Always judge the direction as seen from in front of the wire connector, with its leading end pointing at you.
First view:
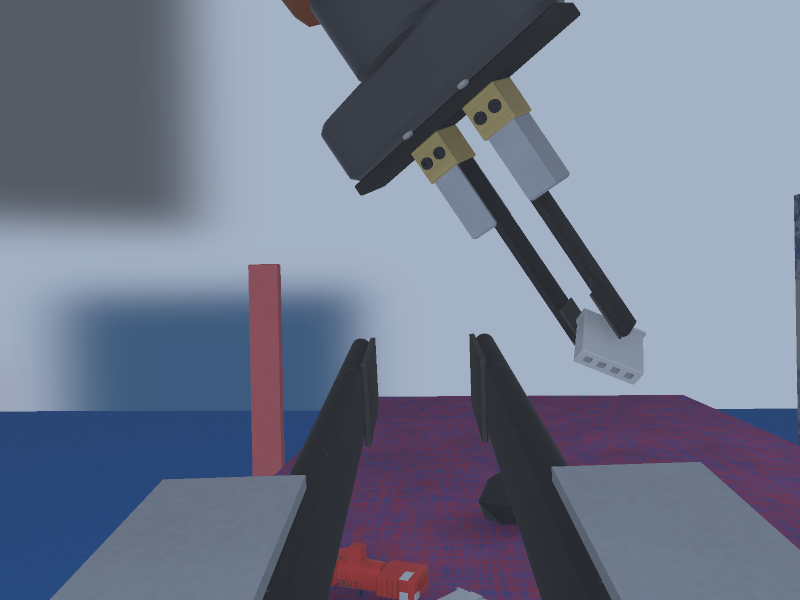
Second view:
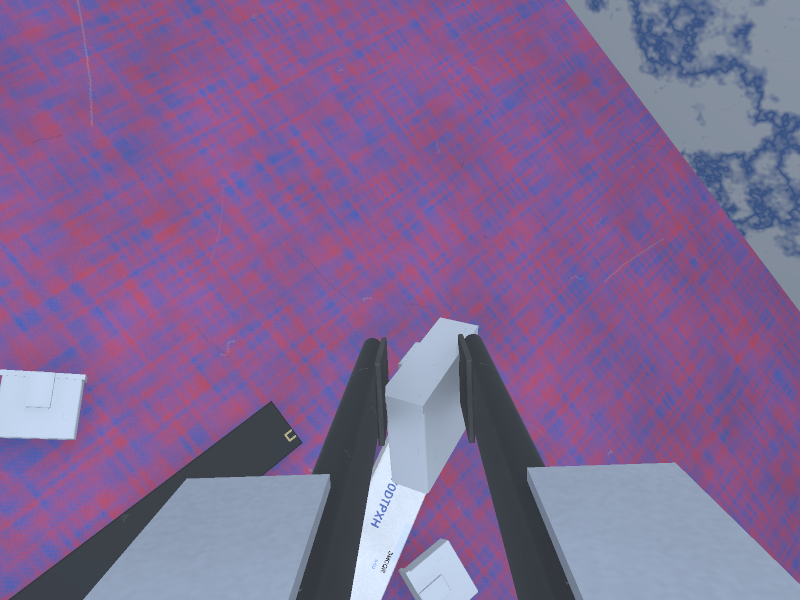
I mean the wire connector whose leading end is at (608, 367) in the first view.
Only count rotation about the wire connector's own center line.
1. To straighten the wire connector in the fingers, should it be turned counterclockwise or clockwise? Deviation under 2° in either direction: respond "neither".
Clockwise
